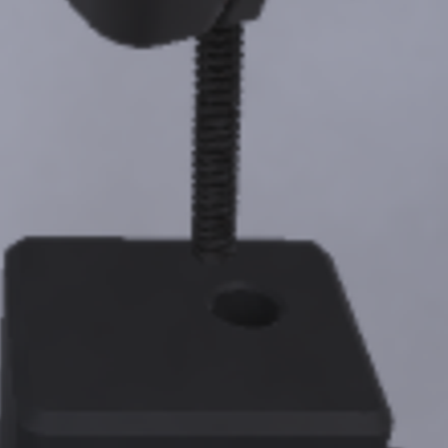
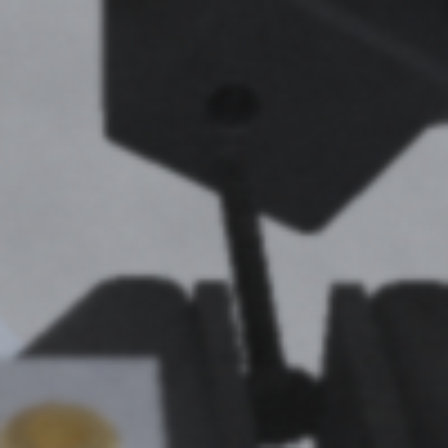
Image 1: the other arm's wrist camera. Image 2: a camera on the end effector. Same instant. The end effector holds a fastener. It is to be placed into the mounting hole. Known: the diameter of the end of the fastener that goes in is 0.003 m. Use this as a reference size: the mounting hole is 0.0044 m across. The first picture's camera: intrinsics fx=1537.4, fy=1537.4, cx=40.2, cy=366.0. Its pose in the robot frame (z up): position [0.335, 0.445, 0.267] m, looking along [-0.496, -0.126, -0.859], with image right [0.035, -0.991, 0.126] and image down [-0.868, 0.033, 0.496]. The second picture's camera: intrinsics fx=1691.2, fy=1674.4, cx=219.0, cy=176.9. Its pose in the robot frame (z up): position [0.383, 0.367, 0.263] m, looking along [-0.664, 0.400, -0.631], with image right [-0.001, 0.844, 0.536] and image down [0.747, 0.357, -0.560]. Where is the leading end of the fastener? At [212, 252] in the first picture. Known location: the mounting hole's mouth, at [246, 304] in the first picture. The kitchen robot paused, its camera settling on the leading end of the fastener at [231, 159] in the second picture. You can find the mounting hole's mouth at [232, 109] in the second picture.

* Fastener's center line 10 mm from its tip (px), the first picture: [217, 110]
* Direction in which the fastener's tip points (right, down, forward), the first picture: [0.04, 0.82, 0.58]
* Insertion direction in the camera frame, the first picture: [-0.05, 0.80, 0.59]
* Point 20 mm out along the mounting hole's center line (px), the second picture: [252, 293]
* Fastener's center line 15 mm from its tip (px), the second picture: [255, 305]
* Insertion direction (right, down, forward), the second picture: [-0.06, -0.68, 0.73]
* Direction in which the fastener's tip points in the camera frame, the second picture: [-0.12, -0.72, 0.68]
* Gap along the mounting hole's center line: 2 mm
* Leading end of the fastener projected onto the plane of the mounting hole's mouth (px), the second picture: [229, 143]
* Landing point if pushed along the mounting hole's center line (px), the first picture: [209, 277]
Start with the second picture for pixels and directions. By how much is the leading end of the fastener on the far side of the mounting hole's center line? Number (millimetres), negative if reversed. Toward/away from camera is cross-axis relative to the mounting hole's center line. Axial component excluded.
4
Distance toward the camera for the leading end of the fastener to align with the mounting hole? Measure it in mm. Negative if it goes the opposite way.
4
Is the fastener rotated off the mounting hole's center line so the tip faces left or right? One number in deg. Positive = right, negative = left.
-3
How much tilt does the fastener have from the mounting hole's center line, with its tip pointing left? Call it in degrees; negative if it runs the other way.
3
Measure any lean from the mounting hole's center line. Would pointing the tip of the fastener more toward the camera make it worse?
Yes
